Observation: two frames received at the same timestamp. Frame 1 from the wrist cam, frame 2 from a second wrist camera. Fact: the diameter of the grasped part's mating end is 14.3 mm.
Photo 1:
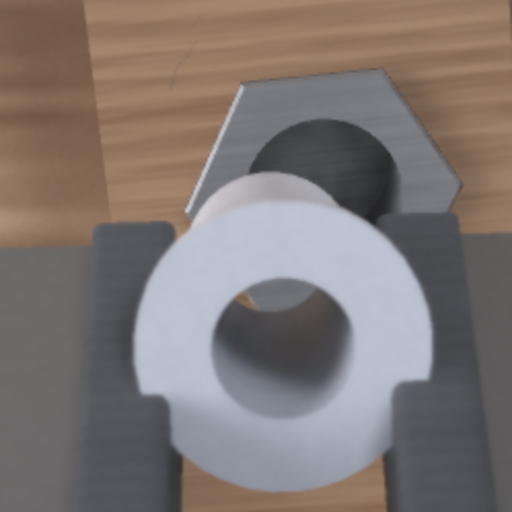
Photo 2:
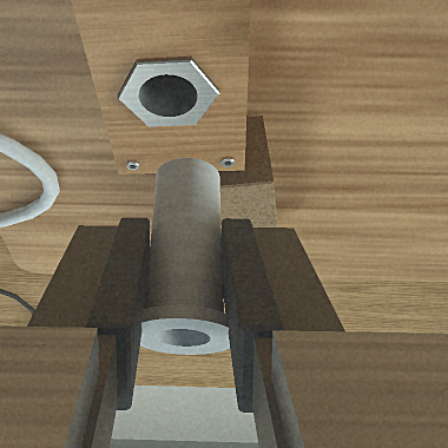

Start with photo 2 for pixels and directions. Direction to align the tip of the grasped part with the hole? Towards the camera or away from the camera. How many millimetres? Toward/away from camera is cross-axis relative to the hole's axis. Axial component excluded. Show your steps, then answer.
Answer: Tip at (187, 176), hole at (168, 96)
Gap along the axis ≈ 26.1 mm
Pushed straight in, it lands at (187, 96)
Its miss has a component of 0.6 px towards the camera
Scale that way ≈ 2.67 px/mm
Offset = 0.6 / 2.67 = 0.2 mm
So: away, 0.2 mm

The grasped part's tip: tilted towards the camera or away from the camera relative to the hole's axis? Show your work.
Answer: If it were straight, the grasped part would be seen about 54° from end-on
It's seen about 56° from end-on
Its back end leans 56 - 54 = 2° away from the camera, so its tip points towards the camera
So: towards

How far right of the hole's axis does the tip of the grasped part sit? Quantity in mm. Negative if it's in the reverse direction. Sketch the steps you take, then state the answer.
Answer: Tip at (187, 176), hole at (168, 96)
Gap along the axis ≈ 26.1 mm
Pushed straight in, it lands at (187, 96)
Its miss has a component of 19.9 px right
Scale that way ≈ 3.71 px/mm
Offset = 19.9 / 3.71 = 5.4 mm
So: 5.4

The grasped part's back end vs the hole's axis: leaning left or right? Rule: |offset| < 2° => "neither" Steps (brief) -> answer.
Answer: Tip at (187, 176)
30 mm back along its center line: (183, 319)
If it were straight, that would be at (187, 318)
The difference has a component of 3.8 px left
At about 5.65 px/mm, that's 3.8 / 5.65 = 0.7 mm
Its back end leans asin(0.7 / 30) = 1° that way, so its tip points right
So: neither
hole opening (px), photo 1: (323, 199)
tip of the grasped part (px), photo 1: (270, 257)
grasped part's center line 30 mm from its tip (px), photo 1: (282, 338)
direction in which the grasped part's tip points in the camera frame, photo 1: [-0.01, -0.23, 0.97]
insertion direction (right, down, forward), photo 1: [0.01, -0.26, 0.97]
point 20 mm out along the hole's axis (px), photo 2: (165, 155)
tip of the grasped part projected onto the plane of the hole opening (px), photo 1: (269, 201)

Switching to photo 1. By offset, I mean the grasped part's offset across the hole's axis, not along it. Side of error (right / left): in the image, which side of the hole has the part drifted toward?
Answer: Left
